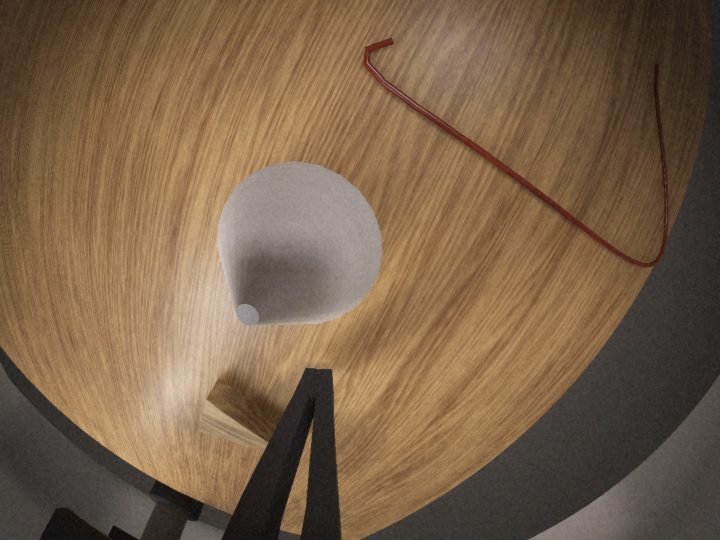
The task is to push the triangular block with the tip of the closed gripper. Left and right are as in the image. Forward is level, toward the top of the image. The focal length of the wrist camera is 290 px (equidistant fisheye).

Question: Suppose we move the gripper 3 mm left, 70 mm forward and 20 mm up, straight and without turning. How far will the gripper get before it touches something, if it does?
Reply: About 34 mm

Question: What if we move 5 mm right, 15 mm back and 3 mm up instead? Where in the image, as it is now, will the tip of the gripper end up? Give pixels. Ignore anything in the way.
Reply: [330, 404]
